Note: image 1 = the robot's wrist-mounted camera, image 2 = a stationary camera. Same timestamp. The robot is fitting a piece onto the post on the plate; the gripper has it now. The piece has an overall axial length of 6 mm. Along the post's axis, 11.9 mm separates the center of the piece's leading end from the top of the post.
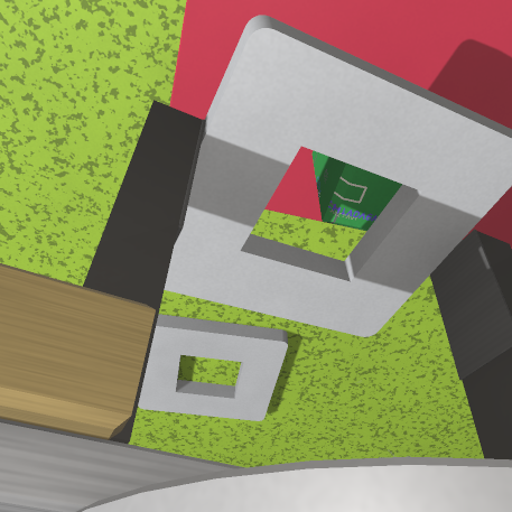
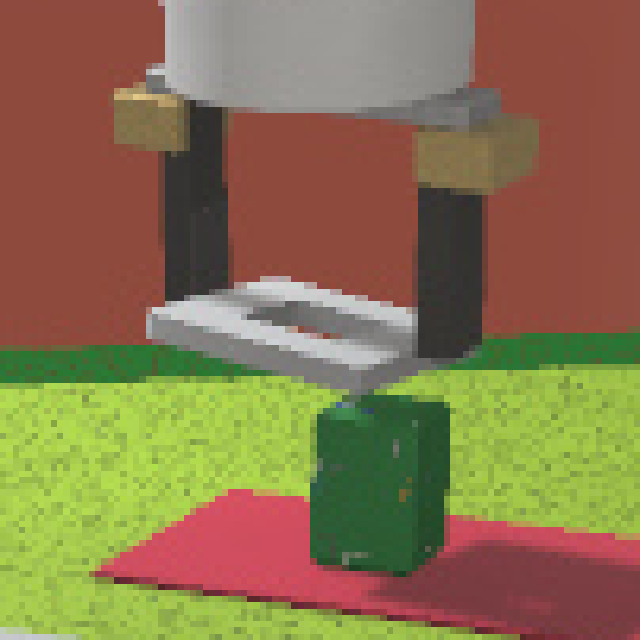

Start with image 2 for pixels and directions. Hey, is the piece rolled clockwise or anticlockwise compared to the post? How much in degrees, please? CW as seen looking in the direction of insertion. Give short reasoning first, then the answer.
Across its leading end, its midline runs from [208, 318] to [422, 374]
Matched to the post, that would run from [198, 322] to [431, 370]
So it's rolled about 11° clockwise
Answer: 11° clockwise
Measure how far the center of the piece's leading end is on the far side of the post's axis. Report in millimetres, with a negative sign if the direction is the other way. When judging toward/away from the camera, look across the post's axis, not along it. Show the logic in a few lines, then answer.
Image 2: leading end at [312, 346], post at [383, 403]
Image 1: leading end at [322, 202], post at [390, 196]
Let g be the gap along the axis, d the offset away from image 2's camera, and s the offset to the right in image 2
s ≈ -17.1 mm
In image 2 it looks 13.3 mm out along the axis: 0.98 g + 0.22 d = 13.3
In image 1 it looks -3.5 mm out along the axis: 0.6 g - 0.75 d + 0.27 s = -3.5
Solving: g = 11.8 mm, d = 7.9 mm
Answer: 7.9
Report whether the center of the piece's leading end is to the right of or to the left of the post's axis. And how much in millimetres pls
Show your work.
Leading end at [312, 346], post at [383, 403]
Gap along the axis ≈ 11.9 mm
Pushed straight on, it lands at [311, 394]
Its miss has a component of 72.6 px to the left
Scale that way ≈ 4.25 px/mm
Offset = 72.6 / 4.25 = 17.1 mm
Answer: 17.1 mm left
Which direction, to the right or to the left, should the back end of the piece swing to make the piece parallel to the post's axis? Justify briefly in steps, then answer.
Leading end at [312, 346]
10 mm back along its center line: [317, 305]
If it were straight, that would be at [314, 304]
The difference has a component of 3.8 px to the right
At about 4.25 px/mm, that's 3.8 / 4.25 = 0.9 mm
Its back end leans asin(0.9 / 10) = 5° that way, so its leading end points to the left
Answer: left
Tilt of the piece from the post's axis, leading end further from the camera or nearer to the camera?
further
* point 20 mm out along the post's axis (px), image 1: [410, 251]
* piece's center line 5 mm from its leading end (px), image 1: [327, 217]
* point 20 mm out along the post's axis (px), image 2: [386, 321]
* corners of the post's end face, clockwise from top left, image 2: [325, 408], [355, 390], [441, 399], [413, 417]
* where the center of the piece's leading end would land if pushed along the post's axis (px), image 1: [318, 172]
